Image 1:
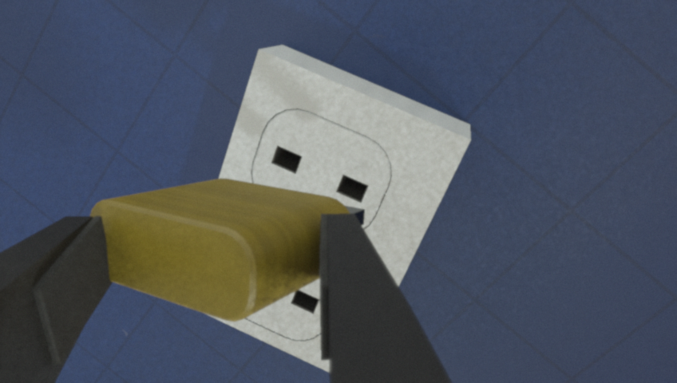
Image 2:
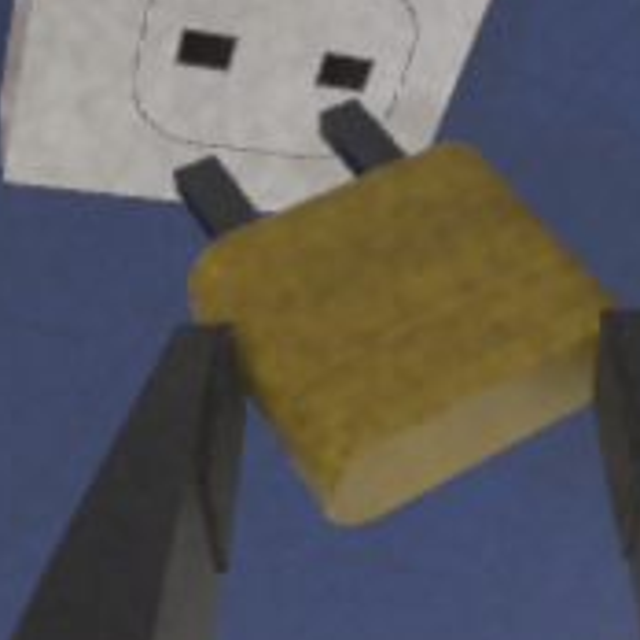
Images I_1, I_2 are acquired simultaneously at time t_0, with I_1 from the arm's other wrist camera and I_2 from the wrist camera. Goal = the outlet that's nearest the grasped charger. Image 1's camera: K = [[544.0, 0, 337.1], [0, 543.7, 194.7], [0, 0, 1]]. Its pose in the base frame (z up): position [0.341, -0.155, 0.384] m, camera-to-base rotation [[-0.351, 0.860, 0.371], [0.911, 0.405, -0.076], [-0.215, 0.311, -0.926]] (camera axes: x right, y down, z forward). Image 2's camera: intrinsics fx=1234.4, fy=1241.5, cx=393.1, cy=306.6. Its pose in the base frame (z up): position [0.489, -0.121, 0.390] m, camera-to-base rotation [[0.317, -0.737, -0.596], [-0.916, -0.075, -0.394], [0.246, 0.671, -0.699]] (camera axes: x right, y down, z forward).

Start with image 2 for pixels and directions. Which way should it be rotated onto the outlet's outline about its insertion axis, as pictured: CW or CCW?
CW
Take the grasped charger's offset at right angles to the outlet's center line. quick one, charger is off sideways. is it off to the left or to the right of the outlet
to the left
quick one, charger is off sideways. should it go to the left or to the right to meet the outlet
to the right
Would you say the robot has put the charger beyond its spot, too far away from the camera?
No
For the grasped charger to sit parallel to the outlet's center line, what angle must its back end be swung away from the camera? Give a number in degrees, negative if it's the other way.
-10
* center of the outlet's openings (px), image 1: x=319, y=174
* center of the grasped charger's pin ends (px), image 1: x=318, y=207
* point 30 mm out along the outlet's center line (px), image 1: x=290, y=206
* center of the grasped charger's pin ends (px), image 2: x=266, y=141
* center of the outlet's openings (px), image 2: x=276, y=61
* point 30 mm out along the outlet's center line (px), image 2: x=316, y=181
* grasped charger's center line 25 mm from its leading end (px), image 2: x=360, y=259
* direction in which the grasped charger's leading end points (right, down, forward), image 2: [-0.53, -0.67, 0.52]
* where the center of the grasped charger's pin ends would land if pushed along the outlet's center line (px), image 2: x=240, y=53
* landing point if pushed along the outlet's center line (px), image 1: x=336, y=182
